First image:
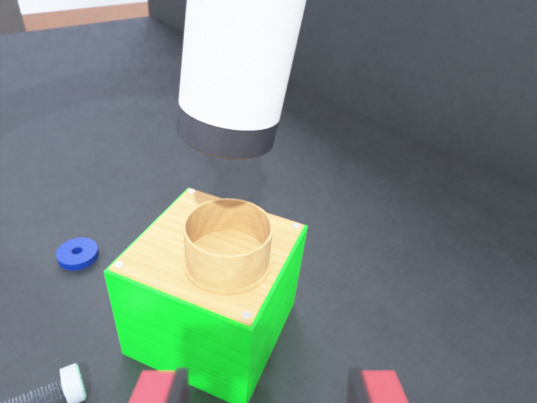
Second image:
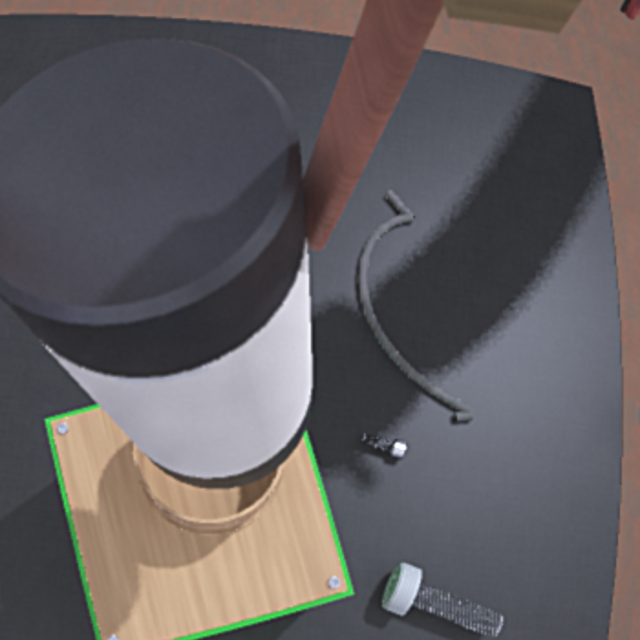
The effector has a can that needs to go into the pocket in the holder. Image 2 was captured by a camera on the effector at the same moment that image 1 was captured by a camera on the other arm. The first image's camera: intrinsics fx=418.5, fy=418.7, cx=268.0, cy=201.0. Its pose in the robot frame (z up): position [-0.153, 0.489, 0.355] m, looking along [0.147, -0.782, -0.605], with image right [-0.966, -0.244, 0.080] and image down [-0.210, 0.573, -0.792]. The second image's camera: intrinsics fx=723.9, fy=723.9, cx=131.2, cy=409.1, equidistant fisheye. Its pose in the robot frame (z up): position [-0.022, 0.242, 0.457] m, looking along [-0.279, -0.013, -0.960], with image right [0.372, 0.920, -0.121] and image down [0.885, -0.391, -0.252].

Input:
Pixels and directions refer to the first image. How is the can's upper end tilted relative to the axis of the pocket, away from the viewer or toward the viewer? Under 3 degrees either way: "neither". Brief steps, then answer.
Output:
If it were straight, the can would be seen about 61° from end-on
It's seen about 65° from end-on
Its upper end leans 65 - 61 = 4° away from the viewer, so its bottom points toward the viewer
Answer: Away
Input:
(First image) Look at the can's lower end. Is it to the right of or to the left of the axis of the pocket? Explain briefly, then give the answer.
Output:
Bottom at (225, 137), pocket at (228, 225)
Gap along the axis ≈ 76.1 mm
Pushed straight in, it lands at (223, 228)
Its miss has a component of 4.6 px to the left
Scale that way ≈ 1.35 px/mm
Offset = 4.6 / 1.35 = 3.4 mm
Answer: Left
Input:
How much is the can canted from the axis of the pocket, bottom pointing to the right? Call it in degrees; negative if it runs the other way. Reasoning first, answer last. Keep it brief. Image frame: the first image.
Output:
Bottom at (225, 137)
50 mm back along its center line: (238, 57)
If it were straight, that would be at (227, 57)
The difference has a component of 10.6 px to the right
At about 1.79 px/mm, that's 10.6 / 1.79 = 5.9 mm
Its upper end leans asin(5.9 / 50) = 7° that way, so its bottom points to the left
Answer: -7
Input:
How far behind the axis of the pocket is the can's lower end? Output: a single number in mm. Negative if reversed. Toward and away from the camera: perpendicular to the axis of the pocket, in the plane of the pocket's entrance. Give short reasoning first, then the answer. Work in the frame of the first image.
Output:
Bottom at (225, 137), pocket at (228, 225)
Gap along the axis ≈ 76.1 mm
Pushed straight in, it lands at (223, 228)
Its miss has a component of 3.1 px toward the viewer
Scale that way ≈ 0.89 px/mm
Offset = 3.1 / 0.89 = 3.5 mm
Answer: -3.5
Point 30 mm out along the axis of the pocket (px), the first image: (229, 193)
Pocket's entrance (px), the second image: (209, 446)
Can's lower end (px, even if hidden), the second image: (220, 400)
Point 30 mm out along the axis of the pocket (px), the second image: (208, 430)
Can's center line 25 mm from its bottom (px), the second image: (209, 374)
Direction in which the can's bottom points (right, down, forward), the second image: [0.24, 0.30, 0.92]
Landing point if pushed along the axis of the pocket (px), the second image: (220, 446)
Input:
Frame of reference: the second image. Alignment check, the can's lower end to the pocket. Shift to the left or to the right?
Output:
Left
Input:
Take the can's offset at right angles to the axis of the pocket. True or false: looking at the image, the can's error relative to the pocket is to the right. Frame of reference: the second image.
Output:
True
